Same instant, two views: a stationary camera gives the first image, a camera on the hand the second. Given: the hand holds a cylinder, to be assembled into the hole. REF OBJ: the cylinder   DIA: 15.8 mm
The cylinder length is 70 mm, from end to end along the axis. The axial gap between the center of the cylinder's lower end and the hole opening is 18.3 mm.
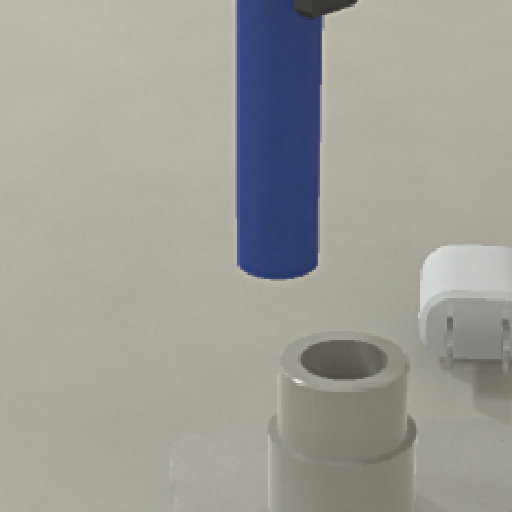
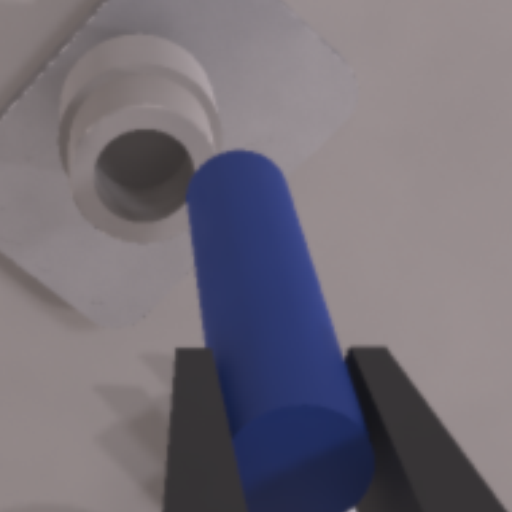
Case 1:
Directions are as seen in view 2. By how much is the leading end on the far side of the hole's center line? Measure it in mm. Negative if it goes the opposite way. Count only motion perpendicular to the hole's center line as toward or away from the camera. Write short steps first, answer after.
View 2: leading end at (237, 197), hole at (144, 176)
View 1: leading end at (277, 261), hole at (343, 359)
Let g be the gap along the axis, d the offset away from view 2's camera, and s the offset to the right in view 2
s ≈ 14.1 mm
In view 2 it looks 4.8 mm out along the axis: 0.4 g + 0.91 d - 0.08 s = 4.8
In view 1 it looks 18.7 mm out along the axis: 0.89 g + 0.41 d + 0.22 s = 18.7
Solving: g = 18.2 mm, d = -1.5 mm
Answer: -1.5

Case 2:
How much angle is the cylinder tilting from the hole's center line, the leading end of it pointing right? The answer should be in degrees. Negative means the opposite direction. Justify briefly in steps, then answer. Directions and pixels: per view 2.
Leading end at (237, 197)
50 mm back along its center line: (275, 366)
If it were straight, that would be at (284, 372)
The difference has a component of 7.9 px left
At about 8.53 px/mm, that's 7.9 / 8.53 = 0.9 mm
Its rear end leans asin(0.9 / 50) = 1° that way, so its leading end points right
Answer: 1

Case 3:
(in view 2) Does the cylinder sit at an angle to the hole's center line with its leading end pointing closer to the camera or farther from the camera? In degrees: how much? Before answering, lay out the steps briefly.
If it were straight, the cylinder would be seen about 25° from end-on
It's seen about 24° from end-on
Its rear end leans 25 - 24 = 1° closer to the camera, so its leading end points farther from the camera
Answer: 1° farther
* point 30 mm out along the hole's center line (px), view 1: (346, 218)
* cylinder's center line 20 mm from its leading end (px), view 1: (278, 166)
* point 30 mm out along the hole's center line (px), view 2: (152, 257)
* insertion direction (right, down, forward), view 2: [-0.04, -0.46, 0.89]
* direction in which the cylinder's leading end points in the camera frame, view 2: [-0.01, -0.45, 0.89]
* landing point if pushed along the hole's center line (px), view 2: (225, 152)
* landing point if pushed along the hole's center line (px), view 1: (277, 345)

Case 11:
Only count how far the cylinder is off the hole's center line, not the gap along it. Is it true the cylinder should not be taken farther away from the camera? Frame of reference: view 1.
Yes
